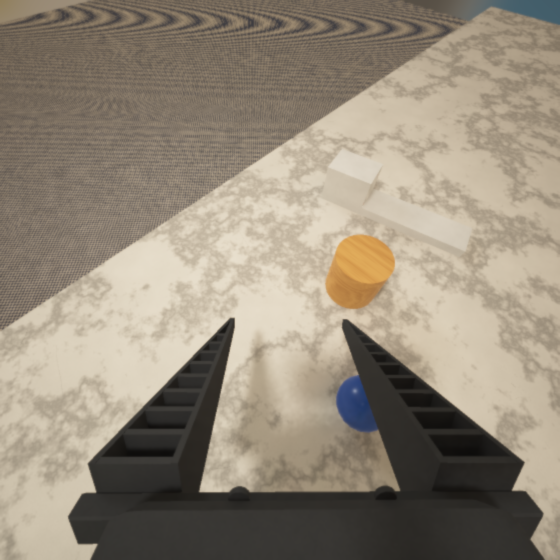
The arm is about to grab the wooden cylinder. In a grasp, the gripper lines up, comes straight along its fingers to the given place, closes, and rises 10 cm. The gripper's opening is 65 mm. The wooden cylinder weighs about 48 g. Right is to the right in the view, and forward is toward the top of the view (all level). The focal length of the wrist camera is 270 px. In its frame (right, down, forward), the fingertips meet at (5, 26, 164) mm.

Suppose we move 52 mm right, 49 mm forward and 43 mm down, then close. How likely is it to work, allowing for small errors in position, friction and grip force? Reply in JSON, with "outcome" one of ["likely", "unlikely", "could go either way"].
{"outcome": "could go either way"}

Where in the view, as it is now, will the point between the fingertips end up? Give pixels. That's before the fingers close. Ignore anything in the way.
(346, 286)

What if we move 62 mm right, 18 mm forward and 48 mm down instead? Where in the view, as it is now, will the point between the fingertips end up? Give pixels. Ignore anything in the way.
(363, 324)

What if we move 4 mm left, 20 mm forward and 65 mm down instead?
(279, 327)

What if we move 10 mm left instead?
(273, 322)

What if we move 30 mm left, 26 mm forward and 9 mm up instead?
(241, 277)

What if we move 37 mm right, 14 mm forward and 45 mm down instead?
(331, 327)

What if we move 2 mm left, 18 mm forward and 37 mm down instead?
(282, 317)

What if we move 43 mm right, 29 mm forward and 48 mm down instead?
(337, 311)

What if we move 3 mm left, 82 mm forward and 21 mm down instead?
(281, 238)
